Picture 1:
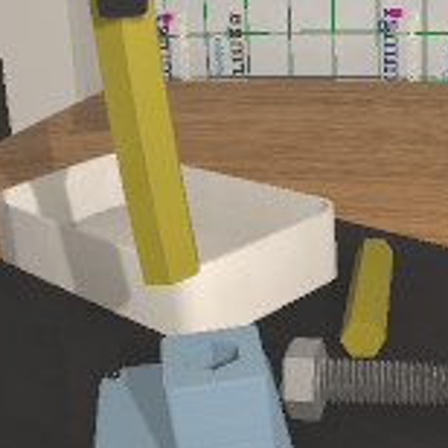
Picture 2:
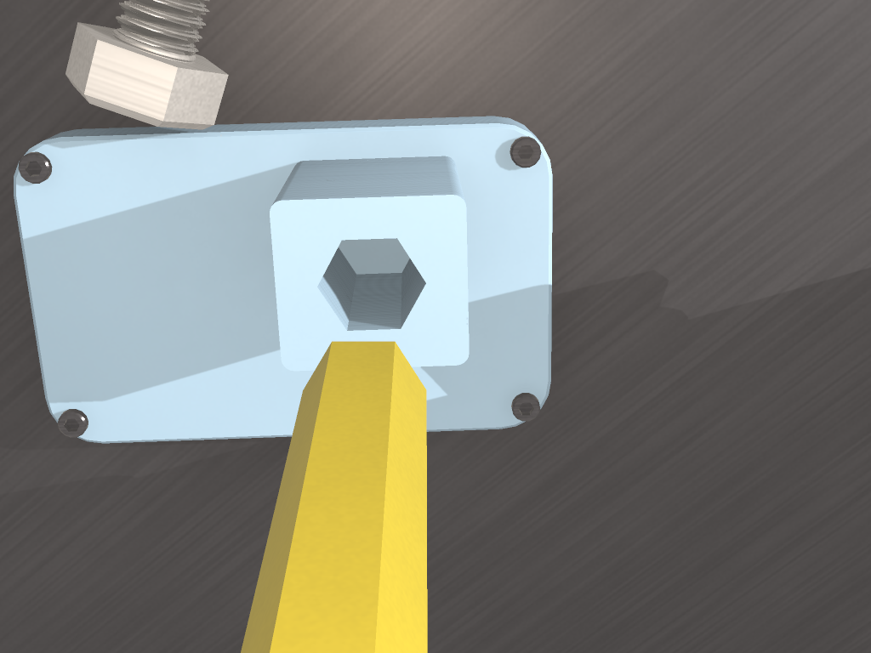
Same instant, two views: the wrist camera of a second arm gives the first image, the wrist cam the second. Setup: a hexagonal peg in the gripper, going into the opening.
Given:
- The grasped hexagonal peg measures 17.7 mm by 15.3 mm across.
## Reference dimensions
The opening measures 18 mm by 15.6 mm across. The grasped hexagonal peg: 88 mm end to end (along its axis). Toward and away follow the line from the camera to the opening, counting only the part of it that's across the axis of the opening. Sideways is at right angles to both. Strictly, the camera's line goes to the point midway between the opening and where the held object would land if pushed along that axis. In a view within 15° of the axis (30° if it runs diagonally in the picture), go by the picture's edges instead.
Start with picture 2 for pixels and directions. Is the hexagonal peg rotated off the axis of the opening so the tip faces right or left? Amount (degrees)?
0°

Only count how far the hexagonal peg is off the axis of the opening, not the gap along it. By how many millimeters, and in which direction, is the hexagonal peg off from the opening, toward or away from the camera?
8 mm away from the camera

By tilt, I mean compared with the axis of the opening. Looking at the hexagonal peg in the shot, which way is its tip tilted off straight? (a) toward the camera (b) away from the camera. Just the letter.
a

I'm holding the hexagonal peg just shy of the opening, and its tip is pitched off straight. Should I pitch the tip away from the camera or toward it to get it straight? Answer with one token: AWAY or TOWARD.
AWAY
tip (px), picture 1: [172, 272]
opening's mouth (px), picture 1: [212, 355]
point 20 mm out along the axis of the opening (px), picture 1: [203, 291]
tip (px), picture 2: [364, 390]
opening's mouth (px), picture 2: [371, 285]
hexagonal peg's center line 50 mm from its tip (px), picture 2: [338, 613]
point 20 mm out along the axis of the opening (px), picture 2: [367, 323]
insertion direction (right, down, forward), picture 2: [-0.03, -0.32, 0.95]
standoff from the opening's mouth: 2.7 cm
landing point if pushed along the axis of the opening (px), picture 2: [370, 330]
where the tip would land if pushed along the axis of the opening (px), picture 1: [185, 358]
